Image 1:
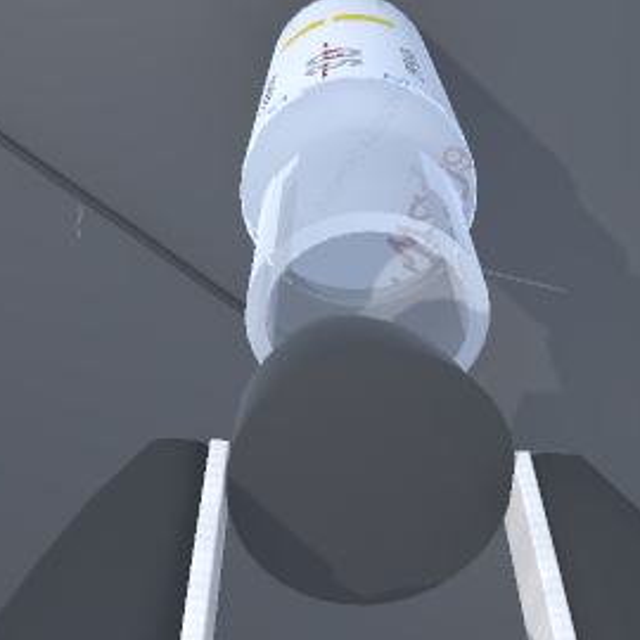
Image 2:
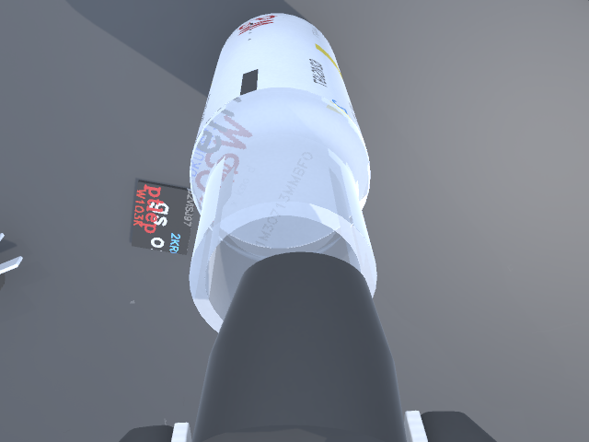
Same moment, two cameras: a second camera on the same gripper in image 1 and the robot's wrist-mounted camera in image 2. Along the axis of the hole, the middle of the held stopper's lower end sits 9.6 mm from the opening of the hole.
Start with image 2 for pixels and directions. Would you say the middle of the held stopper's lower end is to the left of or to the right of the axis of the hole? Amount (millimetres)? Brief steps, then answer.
Leading end at (303, 291), hole at (283, 283)
Gap along the axis ≈ 9.6 mm
Pushed straight in, it lands at (300, 259)
Its miss has a component of 18.4 px to the right
Scale that way ≈ 5.41 px/mm
Offset = 18.4 / 5.41 = 3.4 mm
Answer: right, 3.4 mm

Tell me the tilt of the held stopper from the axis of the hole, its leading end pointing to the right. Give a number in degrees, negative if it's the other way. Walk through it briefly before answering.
Leading end at (303, 291)
20 mm back along its center line: (300, 405)
If it were straight, that would be at (309, 379)
The difference has a component of 10.6 px to the left
At about 6.99 px/mm, that's 10.6 / 6.99 = 1.5 mm
Its rear end leans asin(1.5 / 20) = 4° that way, so its leading end points to the right
Answer: 4

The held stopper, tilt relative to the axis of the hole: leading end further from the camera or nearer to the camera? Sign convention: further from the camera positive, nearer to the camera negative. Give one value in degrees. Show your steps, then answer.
Leading end at (303, 291)
20 mm back along its center line: (300, 405)
If it were straight, that would be at (309, 379)
The difference has a component of 31.4 px further from the camera
At about 4.99 px/mm, that's 31.4 / 4.99 = 6.3 mm
Its rear end leans asin(6.3 / 20) = 18° that way, so its leading end points nearer to the camera
Answer: -18

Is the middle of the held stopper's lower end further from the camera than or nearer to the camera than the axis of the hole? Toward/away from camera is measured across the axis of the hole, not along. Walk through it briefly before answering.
Image 2: leading end at (303, 291), hole at (283, 283)
Image 1: leading end at (342, 390), hole at (368, 322)
Let g be the gap along the axis, d the offset away from image 2's camera, and s the offset to the right in image 2
s ≈ 3.4 mm
In image 2 it looks 1.5 mm out along the axis: 0.59 g + 0.8 d - 0.02 s = 1.5
In image 1 it looks 9.1 mm out along the axis: 0.55 g - 0.82 d - 0.12 s = 9.1
Solving: g = 9.6 mm, d = -5.1 mm
Answer: nearer
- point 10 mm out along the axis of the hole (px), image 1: (371, 363)
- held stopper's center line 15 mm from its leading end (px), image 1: (356, 433)
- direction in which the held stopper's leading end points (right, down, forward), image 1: [-0.14, -0.11, 0.99]
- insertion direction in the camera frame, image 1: [-0.04, -0.41, 0.91]
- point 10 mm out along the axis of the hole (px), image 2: (284, 317)
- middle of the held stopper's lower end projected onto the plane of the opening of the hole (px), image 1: (342, 350)
